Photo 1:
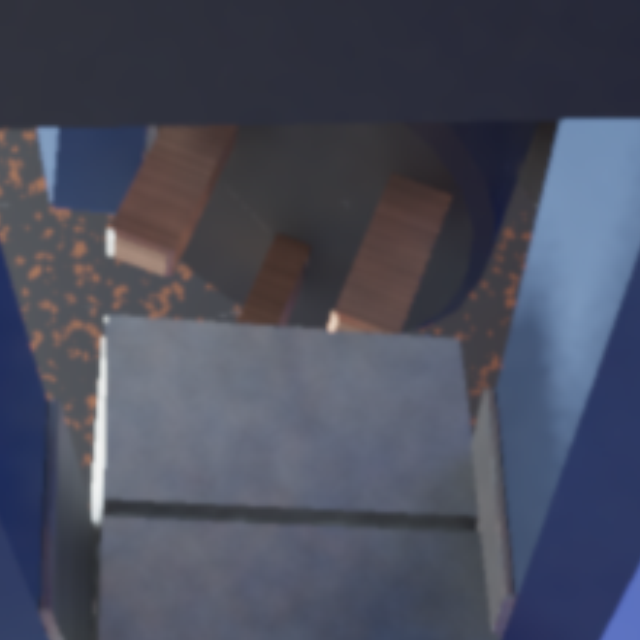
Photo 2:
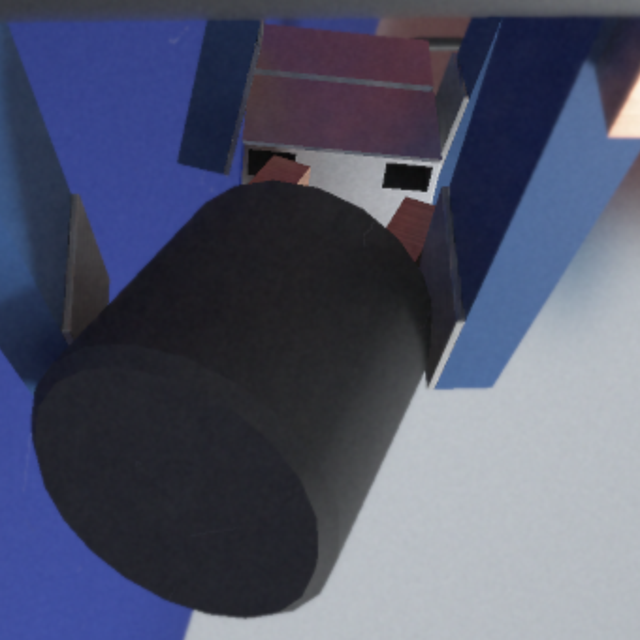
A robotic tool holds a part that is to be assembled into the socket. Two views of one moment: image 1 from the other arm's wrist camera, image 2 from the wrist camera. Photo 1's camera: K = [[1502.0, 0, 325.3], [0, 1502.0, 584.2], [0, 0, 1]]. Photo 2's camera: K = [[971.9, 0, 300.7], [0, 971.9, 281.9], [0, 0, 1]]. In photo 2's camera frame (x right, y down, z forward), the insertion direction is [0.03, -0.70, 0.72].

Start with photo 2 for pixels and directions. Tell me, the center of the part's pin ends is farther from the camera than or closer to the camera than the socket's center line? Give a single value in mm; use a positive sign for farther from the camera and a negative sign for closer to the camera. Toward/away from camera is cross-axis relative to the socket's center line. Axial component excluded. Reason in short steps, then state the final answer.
Photo 2: tip at (348, 239), socket at (332, 215)
Photo 1: tip at (238, 354), socket at (265, 414)
Let g be the gap along the axis, d the offset away from photo 2's camera, and s the offset to the right in photo 2
s ≈ 2.6 mm
In photo 2 it looks 3.9 mm out along the axis: 0.65 g + 0.76 d - 0.01 s = 3.9
In photo 1 it looks 6.0 mm out along the axis: 0.8 g - 0.58 d + 0.17 s = 6.0
Solving: g = 6.6 mm, d = -0.5 mm
Answer: -0.5
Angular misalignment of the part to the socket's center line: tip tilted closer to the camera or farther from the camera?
farther
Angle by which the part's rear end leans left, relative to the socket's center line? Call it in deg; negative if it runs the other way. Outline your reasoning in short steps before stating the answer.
Tip at (348, 239)
50 mm back along its center line: (210, 443)
If it were straight, that would be at (348, 505)
The difference has a component of 137.2 px left
At about 8.02 px/mm, that's 137.2 / 8.02 = 17.1 mm
Its rear end leans asin(17.1 / 50) = 20° that way, so its tip points right
Answer: 20
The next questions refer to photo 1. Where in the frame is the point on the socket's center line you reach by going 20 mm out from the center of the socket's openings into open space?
(258, 260)
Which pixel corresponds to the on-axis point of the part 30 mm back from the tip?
(334, 138)
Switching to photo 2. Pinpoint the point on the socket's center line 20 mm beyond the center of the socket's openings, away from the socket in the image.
(331, 300)
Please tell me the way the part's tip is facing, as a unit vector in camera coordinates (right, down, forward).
[0.38, -0.54, 0.76]
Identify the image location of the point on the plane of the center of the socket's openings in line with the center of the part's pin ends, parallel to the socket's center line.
(348, 213)
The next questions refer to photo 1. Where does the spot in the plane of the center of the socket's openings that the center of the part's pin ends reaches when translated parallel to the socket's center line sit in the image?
(240, 407)
